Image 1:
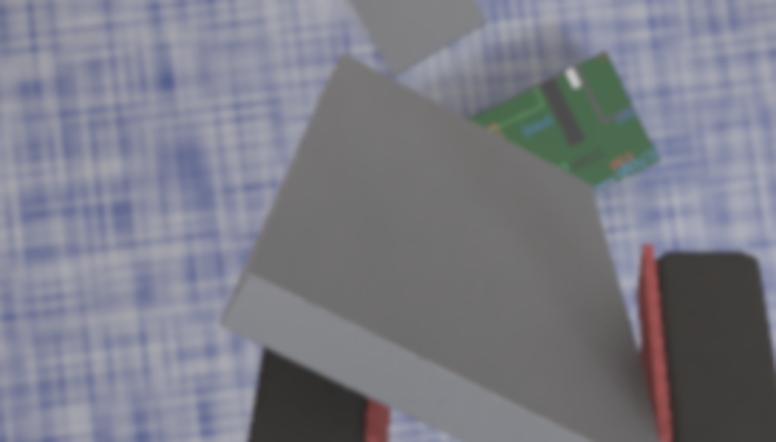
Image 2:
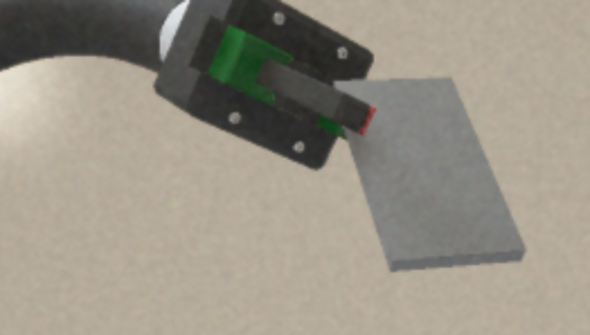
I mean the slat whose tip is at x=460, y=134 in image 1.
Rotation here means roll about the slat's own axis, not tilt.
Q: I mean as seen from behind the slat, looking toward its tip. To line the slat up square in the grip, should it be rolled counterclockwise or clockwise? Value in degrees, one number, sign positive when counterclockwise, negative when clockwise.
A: 30

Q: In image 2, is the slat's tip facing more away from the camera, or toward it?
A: Toward

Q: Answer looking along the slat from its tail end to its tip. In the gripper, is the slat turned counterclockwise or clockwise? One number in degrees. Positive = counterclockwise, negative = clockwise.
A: -30

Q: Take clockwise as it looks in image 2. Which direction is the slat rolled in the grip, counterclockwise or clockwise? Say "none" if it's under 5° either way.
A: Counterclockwise

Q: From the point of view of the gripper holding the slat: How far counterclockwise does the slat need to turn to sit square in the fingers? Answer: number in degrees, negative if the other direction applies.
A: 30
